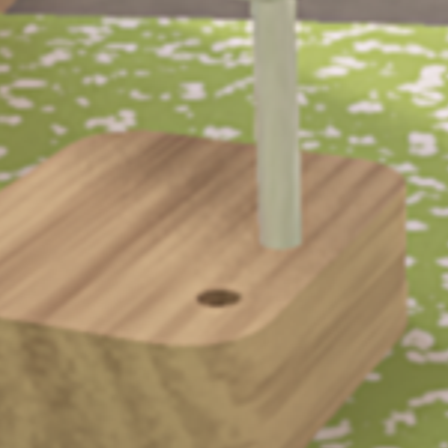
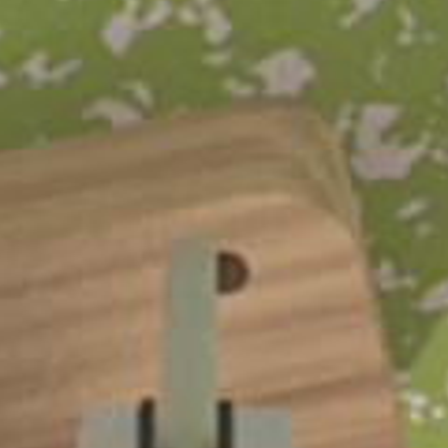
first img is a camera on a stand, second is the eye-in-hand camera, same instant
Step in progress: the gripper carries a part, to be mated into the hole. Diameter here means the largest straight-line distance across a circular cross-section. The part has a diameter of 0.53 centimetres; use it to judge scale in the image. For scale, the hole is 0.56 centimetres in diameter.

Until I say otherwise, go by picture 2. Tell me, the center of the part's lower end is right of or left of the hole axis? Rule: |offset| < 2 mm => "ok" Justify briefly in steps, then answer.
Tip at (191, 255), hole at (224, 273)
Gap along the axis ≈ 8.6 mm
Pushed straight in, it lands at (191, 213)
Its miss has a component of 32.6 px left
Scale that way ≈ 9.11 px/mm
Offset = 32.6 / 9.11 = 3.6 mm
So: Left

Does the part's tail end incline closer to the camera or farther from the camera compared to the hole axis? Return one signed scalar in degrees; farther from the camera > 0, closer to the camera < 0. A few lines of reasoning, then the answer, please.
If it were straight, the part would be seen about 32° from end-on
It's seen about 32° from end-on
Its tail end leans 32 - 32 = 0°
So: 0

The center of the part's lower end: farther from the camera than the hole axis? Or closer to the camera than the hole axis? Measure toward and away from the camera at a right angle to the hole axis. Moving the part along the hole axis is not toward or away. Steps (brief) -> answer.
Picture 2: tip at (191, 255), hole at (224, 273)
Picture 1: tip at (280, 240), hole at (218, 297)
Let g be the gap along the axis, d the offset away from picture 2's camera, and s the offset to the right in picture 2
s ≈ -3.6 mm
In picture 2 it looks -1.9 mm out along the axis: 0.54 g + 0.84 d + 0.02 s = -1.9
In picture 1 it looks 6.8 mm out along the axis: 0.91 g + 0.27 d - 0.32 s = 6.8
Solving: g = 8.5 mm, d = -7.6 mm
So: Closer
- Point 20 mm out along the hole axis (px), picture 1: (210, 151)
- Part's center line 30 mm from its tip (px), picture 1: (273, 9)
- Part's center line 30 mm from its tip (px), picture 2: (186, 433)
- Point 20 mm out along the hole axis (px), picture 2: (226, 380)
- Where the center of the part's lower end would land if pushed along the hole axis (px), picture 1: (283, 302)

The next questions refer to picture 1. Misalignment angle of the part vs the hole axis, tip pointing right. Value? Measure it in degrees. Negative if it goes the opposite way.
0
